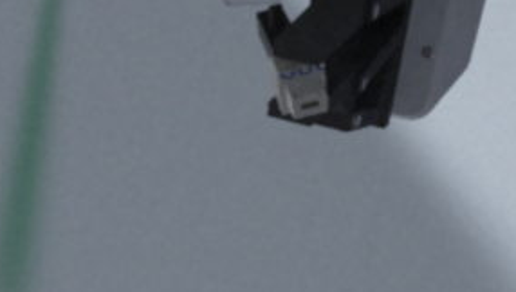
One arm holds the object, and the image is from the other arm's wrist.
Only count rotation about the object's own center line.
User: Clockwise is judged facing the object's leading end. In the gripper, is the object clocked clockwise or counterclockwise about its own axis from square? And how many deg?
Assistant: Counterclockwise, 10 degrees

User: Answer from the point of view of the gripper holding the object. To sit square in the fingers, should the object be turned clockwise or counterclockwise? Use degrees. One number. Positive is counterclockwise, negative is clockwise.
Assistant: 10

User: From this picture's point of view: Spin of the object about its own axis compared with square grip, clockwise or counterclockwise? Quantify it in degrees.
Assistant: Counterclockwise, 10 degrees
